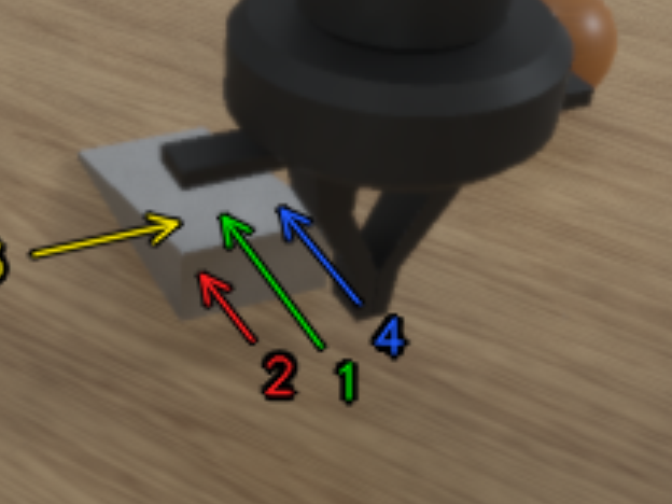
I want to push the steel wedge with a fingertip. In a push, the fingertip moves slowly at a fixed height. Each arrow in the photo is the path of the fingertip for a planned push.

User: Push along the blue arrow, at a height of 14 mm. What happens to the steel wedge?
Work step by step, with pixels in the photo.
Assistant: The push goes from [359, 303] to [282, 210].
In the photo, it goes mostly up.
The center of mass is at [208, 217]. Projected to the push's height, it's at [209, 203].
The push's line passes right of the center of mass.
Pushing up, right of the center of mass, turns it counterclockwise.
Answer: It slides, and turns counterclockwise by about 15° (seen from above).
